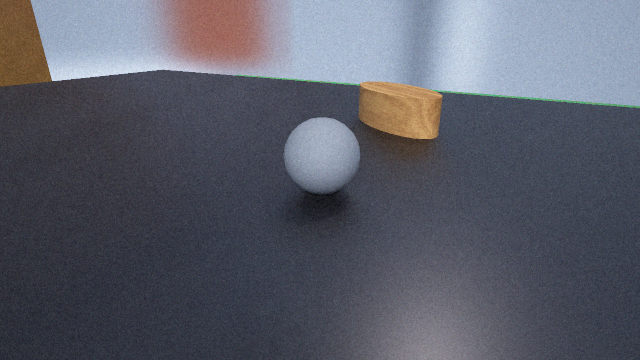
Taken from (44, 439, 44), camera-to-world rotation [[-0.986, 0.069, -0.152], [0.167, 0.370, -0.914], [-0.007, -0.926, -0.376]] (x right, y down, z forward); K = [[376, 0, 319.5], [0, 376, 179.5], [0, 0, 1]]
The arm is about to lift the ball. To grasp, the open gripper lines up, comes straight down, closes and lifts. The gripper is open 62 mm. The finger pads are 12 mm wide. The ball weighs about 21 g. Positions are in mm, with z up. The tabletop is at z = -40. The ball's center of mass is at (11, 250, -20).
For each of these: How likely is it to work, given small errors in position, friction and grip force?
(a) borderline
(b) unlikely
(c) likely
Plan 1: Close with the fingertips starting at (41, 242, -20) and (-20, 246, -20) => c
